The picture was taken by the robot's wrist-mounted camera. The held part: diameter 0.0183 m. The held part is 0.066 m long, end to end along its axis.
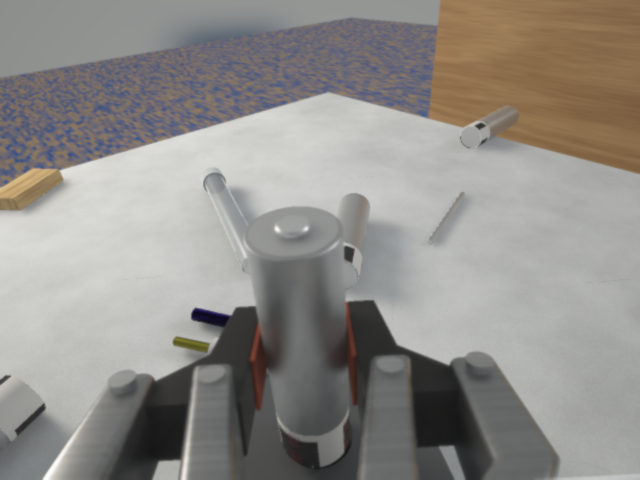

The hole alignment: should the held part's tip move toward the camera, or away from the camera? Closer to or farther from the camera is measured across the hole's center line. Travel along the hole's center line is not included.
away

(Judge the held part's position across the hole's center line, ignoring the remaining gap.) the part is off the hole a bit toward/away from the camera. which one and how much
toward, 1.7 mm

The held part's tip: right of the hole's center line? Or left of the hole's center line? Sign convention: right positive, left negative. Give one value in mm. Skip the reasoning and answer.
-0.6

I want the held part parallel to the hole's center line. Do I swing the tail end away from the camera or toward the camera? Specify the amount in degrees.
0°

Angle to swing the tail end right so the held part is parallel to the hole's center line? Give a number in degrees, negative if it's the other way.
1

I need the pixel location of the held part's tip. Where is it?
(315, 434)

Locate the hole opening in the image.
(317, 433)

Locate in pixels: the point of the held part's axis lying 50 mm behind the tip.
(300, 292)

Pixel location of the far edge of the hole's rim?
(315, 403)

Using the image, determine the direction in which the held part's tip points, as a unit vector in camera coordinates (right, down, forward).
[0.06, 0.83, 0.56]

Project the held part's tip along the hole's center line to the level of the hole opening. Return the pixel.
(316, 440)

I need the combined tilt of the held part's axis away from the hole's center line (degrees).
1°
